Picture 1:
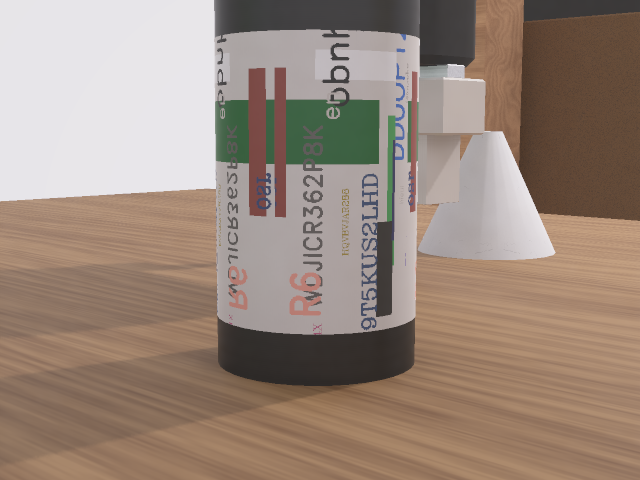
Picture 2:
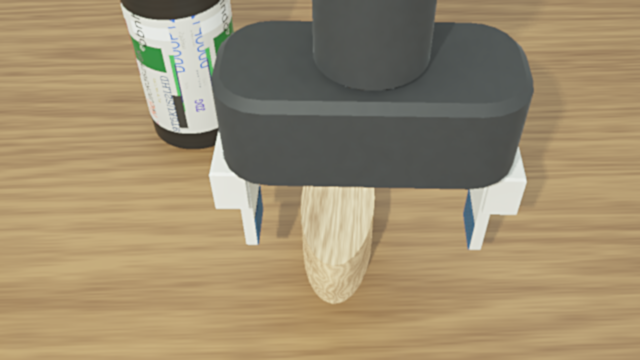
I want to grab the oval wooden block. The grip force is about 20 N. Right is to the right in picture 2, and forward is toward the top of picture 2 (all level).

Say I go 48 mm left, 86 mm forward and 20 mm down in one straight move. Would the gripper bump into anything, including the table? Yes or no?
Yes
